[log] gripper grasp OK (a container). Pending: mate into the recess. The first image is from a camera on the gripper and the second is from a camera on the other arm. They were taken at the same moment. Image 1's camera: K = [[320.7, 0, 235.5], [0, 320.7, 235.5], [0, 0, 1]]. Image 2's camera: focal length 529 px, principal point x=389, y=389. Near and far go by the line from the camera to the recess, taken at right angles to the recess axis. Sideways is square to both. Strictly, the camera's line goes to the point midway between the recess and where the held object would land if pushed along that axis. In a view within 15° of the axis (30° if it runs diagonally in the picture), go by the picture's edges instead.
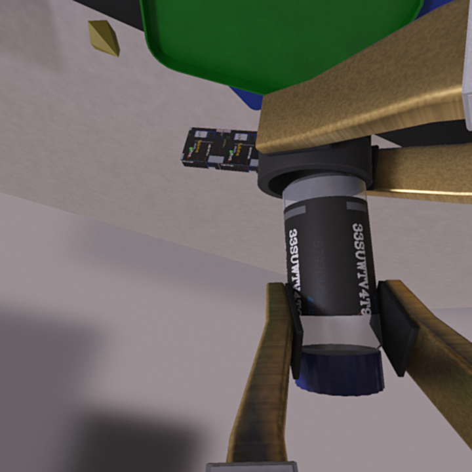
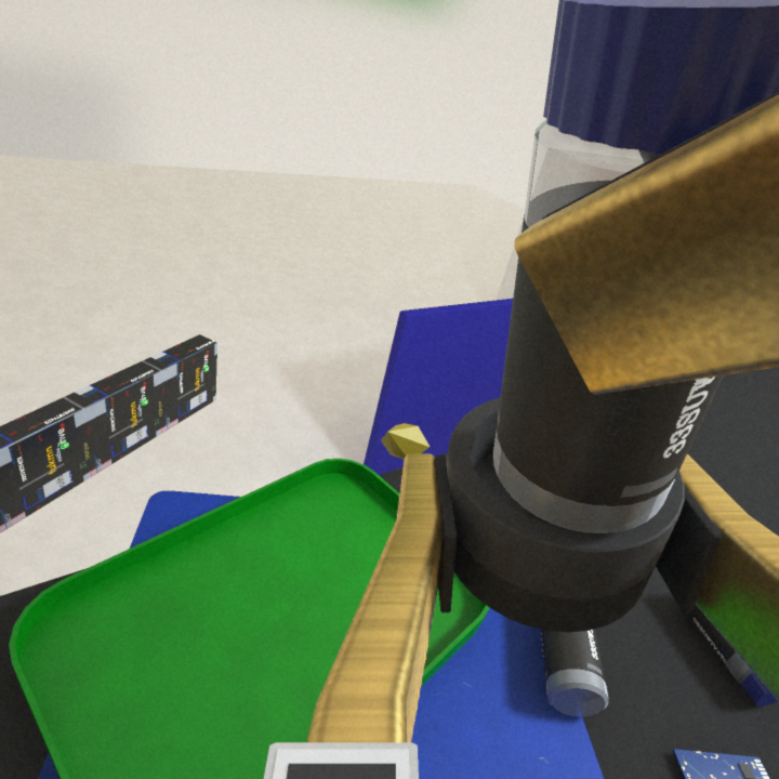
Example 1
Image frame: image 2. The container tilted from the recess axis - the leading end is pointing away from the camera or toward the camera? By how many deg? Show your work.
If it were straight, the container would be seen about 49° from end-on
It's seen about 44° from end-on
Its back end leans 49 - 44 = 5° toward the camera, so its leading end points away from the camera
=> away, 5°
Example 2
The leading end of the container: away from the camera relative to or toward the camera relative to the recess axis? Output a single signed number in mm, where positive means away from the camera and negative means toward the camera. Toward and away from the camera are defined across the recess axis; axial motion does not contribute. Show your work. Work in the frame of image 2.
Image 2: leading end at x=575, y=470, recess at x=561, y=457
Image 1: leading end at x=322, y=186, recess at x=312, y=186
Let g be the gap along the axis, d the offset away from image 2's camera, and s the offset to the right in image 2
s ≈ 3.2 mm
In image 2 it looks -1.7 mm out along the axis: 0.76 g + 0.65 d - 0.01 s = -1.7
In image 1 it looks 4.0 mm across the axis (right is positive): -1.0 d - 0.01 s = 4.0
Solving: g = 1.3 mm, d = -4.0 mm
=> -4.0
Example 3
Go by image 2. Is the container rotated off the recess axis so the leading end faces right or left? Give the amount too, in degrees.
0°
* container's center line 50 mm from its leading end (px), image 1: x=332, y=312
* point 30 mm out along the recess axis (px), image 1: x=311, y=257
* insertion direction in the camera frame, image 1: [0.06, -0.98, 0.18]
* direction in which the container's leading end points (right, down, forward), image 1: [-0.02, -0.98, 0.20]
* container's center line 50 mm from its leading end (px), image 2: x=644, y=223
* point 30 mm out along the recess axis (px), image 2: x=594, y=328
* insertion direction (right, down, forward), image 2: [0.00, 0.81, 0.58]
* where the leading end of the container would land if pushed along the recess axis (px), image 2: x=574, y=474
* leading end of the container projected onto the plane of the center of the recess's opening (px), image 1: x=322, y=183
